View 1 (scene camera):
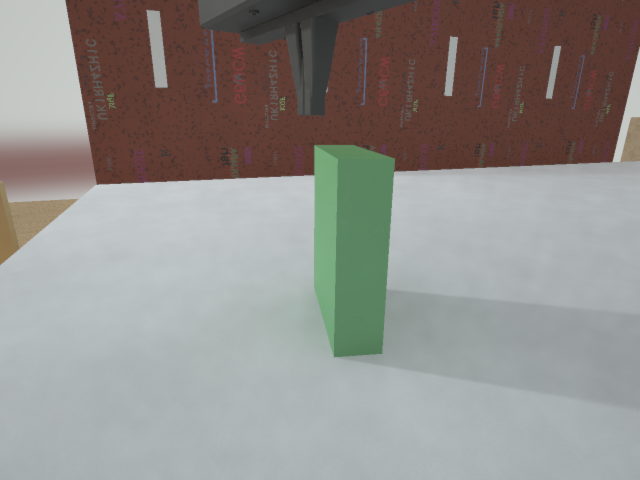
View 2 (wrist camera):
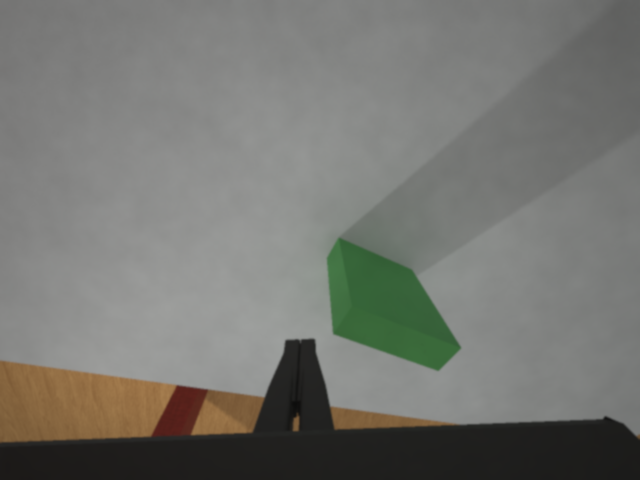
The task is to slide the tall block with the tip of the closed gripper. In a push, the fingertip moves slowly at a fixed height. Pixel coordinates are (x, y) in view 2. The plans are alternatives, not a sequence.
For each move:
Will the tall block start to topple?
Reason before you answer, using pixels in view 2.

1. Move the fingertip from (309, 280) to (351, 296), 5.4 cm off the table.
Center of mass: (381, 294)
The push is 5.4 cm up, and the edge of the base is 3.3 cm past the center of mass.
Tipping takes table friction over about 0.6, and most tables have less.
Answer: No.

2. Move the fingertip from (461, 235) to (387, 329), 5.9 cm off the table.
Center of mass: (381, 294)
The push is 5.9 cm up, and the edge of the base is 1.0 cm past the center of mass.
Tipping takes table friction over about 0.2, and most tables have more.
Answer: Yes.

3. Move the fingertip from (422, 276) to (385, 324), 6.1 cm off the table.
Center of mass: (381, 294)
The push is 6.1 cm up, and the edge of the base is 1.0 cm past the center of mass.
Tipping takes table friction over about 0.2, and most tables have more.
Answer: Yes.

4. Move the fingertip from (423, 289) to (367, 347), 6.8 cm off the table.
Center of mass: (381, 294)
The push is 6.8 cm up, and the edge of the base is 1.0 cm past the center of mass.
Tipping takes table friction over about 0.1, and most tables have more.
Answer: Yes.

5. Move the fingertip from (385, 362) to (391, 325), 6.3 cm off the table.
Center of mass: (381, 294)
The push is 6.3 cm up, and the edge of the base is 1.1 cm past the center of mass.
Tipping takes table friction over about 0.2, and most tables have more.
Answer: Yes.
